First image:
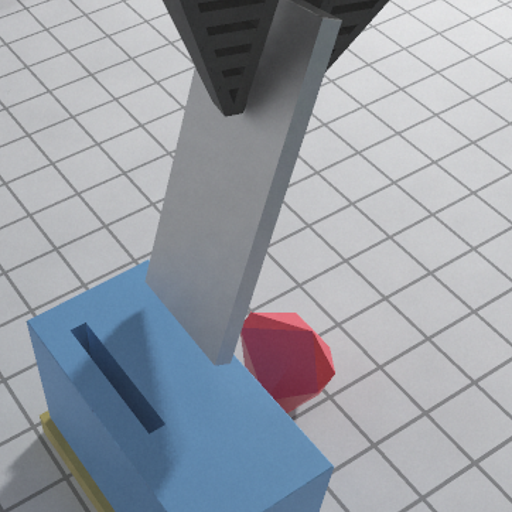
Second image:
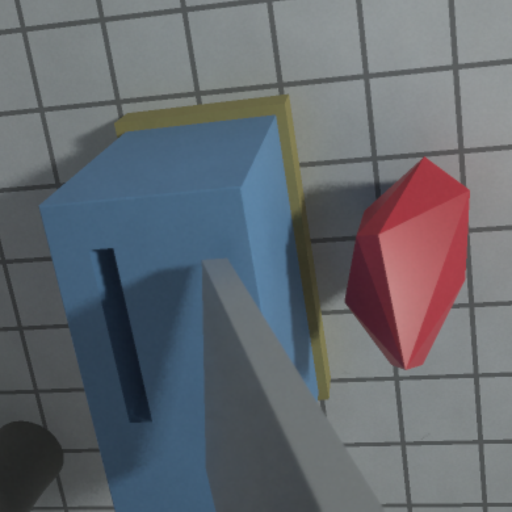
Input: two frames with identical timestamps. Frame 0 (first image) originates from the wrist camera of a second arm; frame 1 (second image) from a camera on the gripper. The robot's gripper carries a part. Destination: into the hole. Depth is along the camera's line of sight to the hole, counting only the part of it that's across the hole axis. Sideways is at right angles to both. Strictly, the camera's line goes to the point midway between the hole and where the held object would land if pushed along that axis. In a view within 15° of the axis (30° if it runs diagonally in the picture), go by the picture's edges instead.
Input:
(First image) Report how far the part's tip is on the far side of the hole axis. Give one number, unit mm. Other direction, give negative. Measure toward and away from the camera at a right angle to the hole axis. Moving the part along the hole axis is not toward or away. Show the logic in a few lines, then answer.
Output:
The first image: tip at (185, 320), hole at (115, 375)
The second image: tip at (216, 363), hole at (121, 338)
Let g be the gap along the axis, d the offset away from the first image's camera, and s the offset to the right in the first image
s ≈ 21.0 mm
In the first image it looks 13.5 mm out along the axis: 0.57 g + 0.82 d - 0.06 s = 13.5
In the second image it looks -4.9 mm out along the axis: 0.62 g - 0.78 d - 0.1 s = -4.9
Solving: g = 9.7 mm, d = 11.3 mm
=> 11.3
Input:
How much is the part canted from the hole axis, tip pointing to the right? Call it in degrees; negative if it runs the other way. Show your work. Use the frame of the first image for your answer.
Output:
Tip at (185, 320)
50 mm back along its center line: (229, 159)
If it were straight, that would be at (186, 191)
The difference has a component of 48.8 px to the right
At about 4.01 px/mm, that's 48.8 / 4.01 = 12.2 mm
Its back end leans asin(12.2 / 50) = 14° that way, so its tip points to the left
=> -14
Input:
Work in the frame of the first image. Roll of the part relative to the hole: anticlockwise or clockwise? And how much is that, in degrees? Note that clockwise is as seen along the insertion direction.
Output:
9 degrees clockwise
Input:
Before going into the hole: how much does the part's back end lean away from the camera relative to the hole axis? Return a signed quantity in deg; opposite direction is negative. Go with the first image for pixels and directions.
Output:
19
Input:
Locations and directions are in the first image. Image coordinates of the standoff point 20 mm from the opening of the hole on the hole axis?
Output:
(111, 333)
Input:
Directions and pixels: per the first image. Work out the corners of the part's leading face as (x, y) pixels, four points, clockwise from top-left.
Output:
(144, 282), (159, 280), (230, 364), (214, 366)
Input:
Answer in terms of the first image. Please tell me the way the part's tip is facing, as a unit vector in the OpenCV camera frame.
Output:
[-0.21, 0.80, 0.56]
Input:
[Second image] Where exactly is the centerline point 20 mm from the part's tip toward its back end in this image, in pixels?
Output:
(232, 409)
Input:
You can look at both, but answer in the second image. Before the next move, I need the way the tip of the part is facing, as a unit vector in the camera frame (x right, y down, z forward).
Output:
[-0.23, -0.06, 0.97]
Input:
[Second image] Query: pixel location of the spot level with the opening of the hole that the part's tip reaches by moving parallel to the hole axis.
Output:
(225, 336)
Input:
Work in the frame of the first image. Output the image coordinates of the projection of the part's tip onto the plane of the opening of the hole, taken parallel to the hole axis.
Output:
(184, 340)
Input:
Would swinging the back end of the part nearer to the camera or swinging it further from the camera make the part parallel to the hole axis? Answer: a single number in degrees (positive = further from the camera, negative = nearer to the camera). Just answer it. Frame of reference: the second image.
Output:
19
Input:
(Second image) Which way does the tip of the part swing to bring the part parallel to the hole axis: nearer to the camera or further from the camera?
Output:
nearer
